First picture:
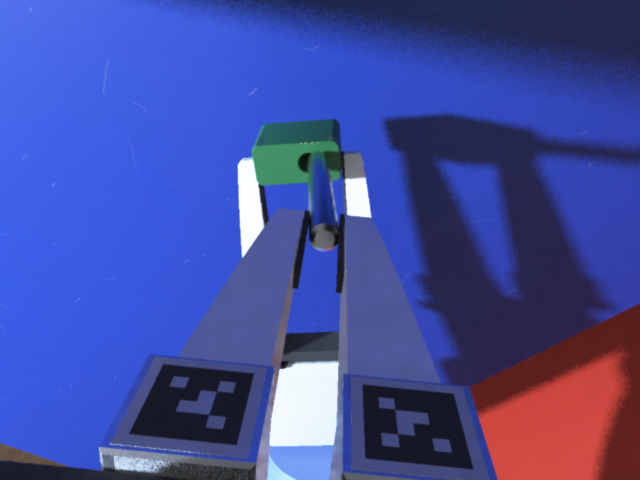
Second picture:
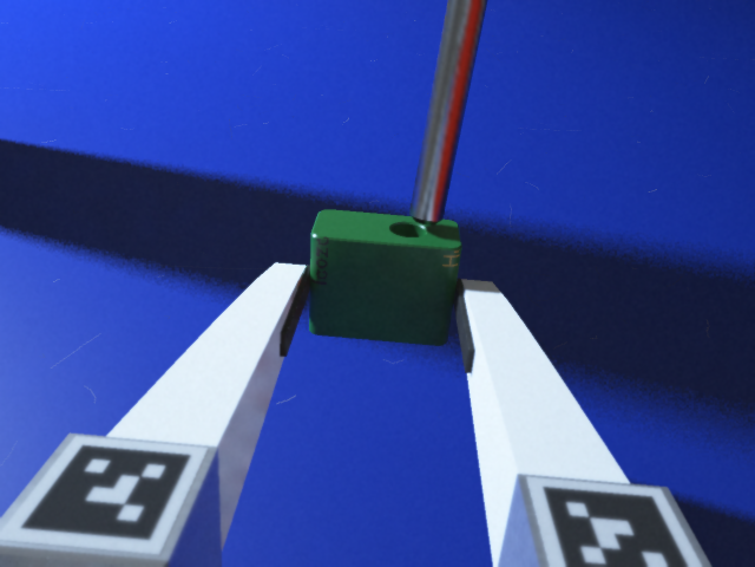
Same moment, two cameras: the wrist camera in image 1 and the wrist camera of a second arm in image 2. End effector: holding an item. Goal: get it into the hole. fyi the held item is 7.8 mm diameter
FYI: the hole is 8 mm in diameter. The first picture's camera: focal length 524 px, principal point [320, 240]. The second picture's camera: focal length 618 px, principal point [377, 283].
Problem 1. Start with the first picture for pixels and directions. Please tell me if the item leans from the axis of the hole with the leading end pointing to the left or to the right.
left

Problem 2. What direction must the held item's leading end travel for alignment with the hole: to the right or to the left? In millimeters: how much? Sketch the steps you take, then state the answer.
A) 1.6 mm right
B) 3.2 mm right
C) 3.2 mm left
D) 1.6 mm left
Leading end at [317, 160], hole at [309, 163]
Gap along the axis ≈ 1.6 mm
Pushed straight in, it lands at [318, 159]
Its miss has a component of 8.4 px to the right
Scale that way ≈ 2.66 px/mm
Offset = 8.4 / 2.66 = 3.2 mm
=> C

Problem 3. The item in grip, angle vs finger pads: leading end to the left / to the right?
left

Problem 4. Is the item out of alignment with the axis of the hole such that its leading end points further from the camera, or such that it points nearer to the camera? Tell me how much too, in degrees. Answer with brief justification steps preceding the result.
Leading end at [317, 160]
50 mm back along its center line: [321, 209]
If it were straight, that would be at [310, 228]
The difference has a component of 20.1 px nearer to the camera
At about 3.02 px/mm, that's 20.1 / 3.02 = 6.7 mm
Its back end leans asin(6.7 / 50) = 8° that way, so its leading end points further from the camera
=> 8 deg further

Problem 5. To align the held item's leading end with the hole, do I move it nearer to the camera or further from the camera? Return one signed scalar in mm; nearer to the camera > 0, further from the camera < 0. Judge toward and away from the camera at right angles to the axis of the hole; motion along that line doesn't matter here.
-2.2
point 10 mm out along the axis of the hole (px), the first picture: [307, 174]
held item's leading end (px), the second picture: [424, 221]
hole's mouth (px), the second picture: [408, 229]
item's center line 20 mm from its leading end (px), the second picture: [442, 132]
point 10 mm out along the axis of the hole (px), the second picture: [412, 187]
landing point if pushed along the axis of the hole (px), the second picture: [424, 228]
